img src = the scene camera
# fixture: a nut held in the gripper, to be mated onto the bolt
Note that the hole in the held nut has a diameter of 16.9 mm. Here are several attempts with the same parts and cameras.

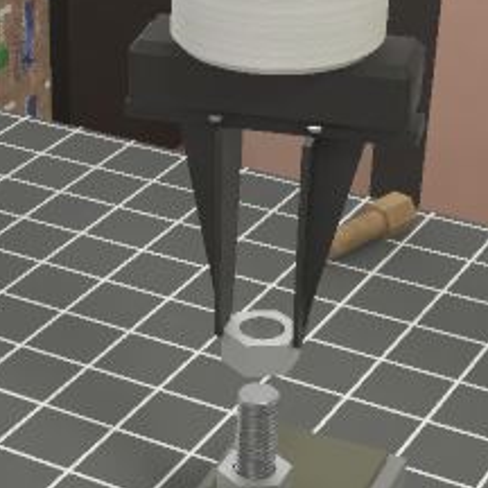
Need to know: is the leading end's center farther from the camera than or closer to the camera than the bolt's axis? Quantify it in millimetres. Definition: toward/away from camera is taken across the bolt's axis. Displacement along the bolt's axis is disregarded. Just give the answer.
0.0 mm
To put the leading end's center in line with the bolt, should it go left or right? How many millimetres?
0.0 mm
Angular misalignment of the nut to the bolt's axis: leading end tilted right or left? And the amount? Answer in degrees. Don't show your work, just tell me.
0°
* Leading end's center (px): (260, 359)
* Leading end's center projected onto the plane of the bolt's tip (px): (258, 392)

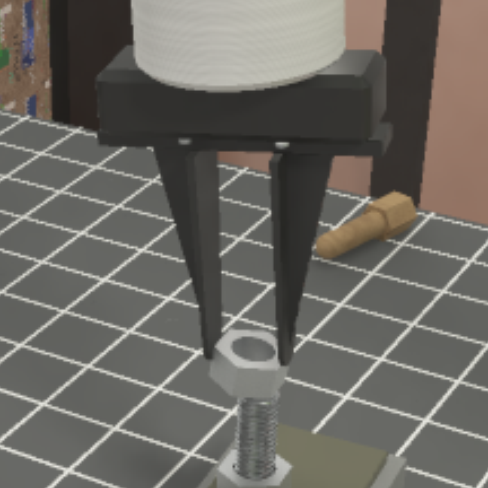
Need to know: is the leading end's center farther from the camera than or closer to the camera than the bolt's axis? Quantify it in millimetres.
0.6 mm farther
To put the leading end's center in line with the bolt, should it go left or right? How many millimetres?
4.6 mm right
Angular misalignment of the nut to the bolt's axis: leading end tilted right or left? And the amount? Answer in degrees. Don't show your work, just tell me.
7° left
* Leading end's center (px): (247, 378)
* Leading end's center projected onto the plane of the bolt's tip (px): (246, 391)

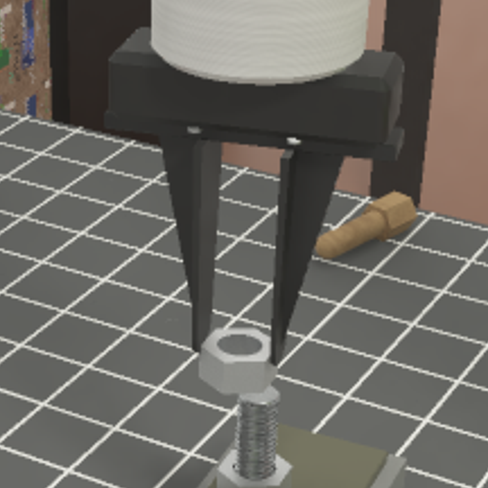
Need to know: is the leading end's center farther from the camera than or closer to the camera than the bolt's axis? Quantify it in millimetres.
7.6 mm closer
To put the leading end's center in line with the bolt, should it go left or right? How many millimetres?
8.0 mm right
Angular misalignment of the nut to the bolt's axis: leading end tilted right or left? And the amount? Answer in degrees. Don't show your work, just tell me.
1° left
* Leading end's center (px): (238, 376)
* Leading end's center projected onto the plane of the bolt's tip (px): (236, 402)

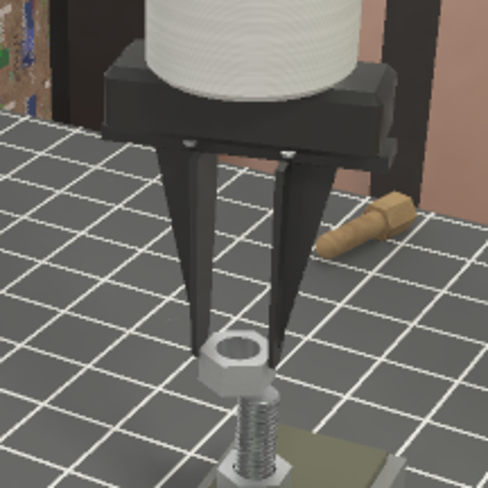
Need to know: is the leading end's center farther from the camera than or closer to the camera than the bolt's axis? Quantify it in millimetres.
0.9 mm farther
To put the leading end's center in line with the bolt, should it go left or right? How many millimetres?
8.5 mm right
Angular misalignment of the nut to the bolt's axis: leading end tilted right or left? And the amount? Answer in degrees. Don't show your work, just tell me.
0°
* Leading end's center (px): (236, 378)
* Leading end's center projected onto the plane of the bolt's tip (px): (236, 390)

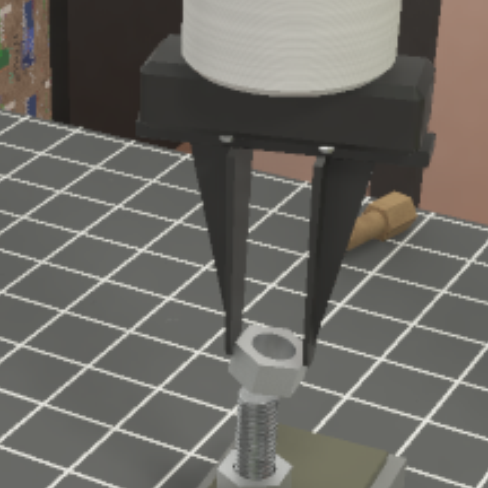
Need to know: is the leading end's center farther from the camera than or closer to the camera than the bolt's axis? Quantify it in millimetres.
1.6 mm closer
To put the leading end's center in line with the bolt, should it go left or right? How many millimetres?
2.1 mm left
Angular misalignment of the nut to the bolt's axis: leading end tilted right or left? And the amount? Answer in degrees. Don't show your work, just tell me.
11° left
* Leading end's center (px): (265, 375)
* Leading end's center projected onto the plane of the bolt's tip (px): (264, 395)

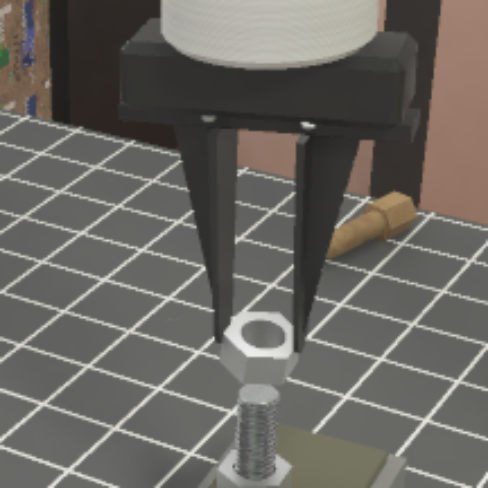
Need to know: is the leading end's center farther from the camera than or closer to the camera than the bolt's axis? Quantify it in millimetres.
4.3 mm closer
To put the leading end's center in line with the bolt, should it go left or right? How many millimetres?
0.8 mm right
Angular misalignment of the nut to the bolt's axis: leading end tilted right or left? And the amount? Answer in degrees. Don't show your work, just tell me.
6° left
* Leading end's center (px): (258, 362)
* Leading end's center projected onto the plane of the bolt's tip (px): (256, 398)

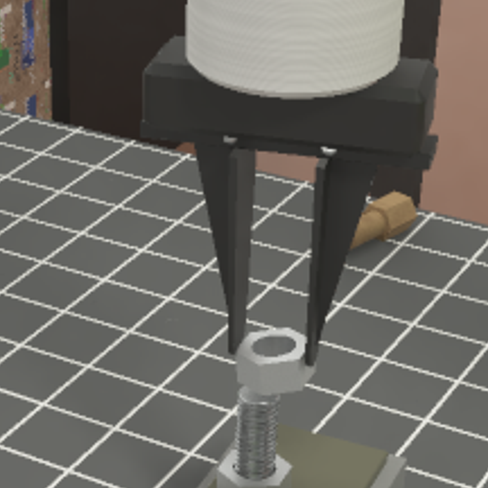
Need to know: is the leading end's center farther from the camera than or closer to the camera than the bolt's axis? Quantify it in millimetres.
0.9 mm farther
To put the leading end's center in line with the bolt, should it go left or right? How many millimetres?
6.4 mm left
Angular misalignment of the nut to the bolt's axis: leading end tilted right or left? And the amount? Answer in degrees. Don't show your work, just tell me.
7° right
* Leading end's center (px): (276, 377)
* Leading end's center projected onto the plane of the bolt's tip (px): (275, 392)
